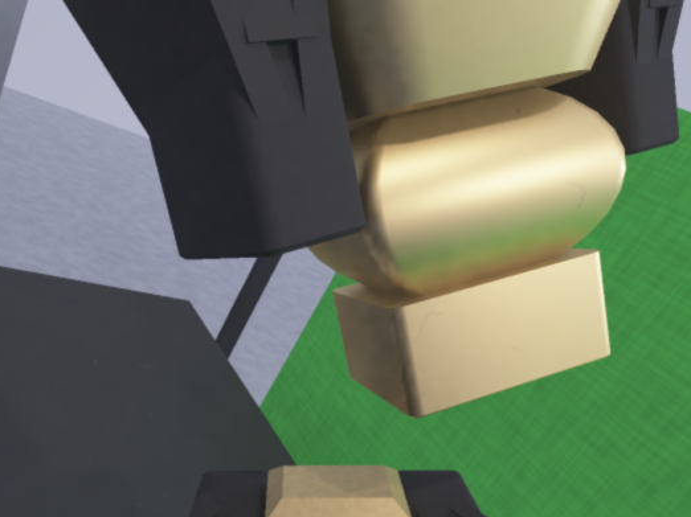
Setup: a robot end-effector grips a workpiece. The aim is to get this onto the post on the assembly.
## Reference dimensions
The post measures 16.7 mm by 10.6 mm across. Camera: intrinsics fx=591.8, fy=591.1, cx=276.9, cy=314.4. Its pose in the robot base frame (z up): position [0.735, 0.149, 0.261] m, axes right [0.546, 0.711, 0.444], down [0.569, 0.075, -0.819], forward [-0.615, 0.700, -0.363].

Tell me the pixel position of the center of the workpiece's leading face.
[470, 367]
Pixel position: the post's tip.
[335, 480]
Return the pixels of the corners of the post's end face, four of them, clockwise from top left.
[283, 465], [384, 465], [393, 497], [282, 497]
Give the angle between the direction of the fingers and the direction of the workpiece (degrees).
0
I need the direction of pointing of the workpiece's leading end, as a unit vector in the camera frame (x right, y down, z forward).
[0.22, 0.96, 0.20]
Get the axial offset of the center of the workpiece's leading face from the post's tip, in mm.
13.8
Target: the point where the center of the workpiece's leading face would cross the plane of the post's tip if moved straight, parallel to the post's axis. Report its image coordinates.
[460, 471]
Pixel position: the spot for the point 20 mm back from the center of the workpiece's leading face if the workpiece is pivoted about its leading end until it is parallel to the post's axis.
[485, 191]
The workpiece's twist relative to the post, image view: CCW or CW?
CCW
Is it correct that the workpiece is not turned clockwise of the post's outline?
Yes
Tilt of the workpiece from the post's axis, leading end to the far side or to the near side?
Near side
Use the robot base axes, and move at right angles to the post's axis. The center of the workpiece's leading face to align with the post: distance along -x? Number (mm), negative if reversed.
7.1
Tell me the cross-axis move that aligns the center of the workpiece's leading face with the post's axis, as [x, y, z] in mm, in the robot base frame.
[-7.1, -11.9, -7.0]
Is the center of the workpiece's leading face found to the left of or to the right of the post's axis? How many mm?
14.7 mm right
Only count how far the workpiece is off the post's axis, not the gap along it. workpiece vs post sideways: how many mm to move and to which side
14.7 mm, left
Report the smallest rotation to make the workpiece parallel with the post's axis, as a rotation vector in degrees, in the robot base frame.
[-5, 12, 2]
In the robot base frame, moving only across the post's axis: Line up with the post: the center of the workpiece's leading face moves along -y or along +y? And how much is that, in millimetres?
11.9 mm -y
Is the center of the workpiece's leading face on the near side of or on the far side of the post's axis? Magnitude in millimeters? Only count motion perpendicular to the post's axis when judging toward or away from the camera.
4.9 mm to the far side
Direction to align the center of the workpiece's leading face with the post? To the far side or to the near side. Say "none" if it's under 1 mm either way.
Near side
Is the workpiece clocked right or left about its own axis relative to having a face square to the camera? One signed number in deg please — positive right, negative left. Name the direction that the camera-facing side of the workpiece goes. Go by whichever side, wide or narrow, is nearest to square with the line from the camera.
29
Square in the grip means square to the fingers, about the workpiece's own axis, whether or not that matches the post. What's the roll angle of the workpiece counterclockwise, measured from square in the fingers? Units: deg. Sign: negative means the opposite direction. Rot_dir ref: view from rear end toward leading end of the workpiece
-15
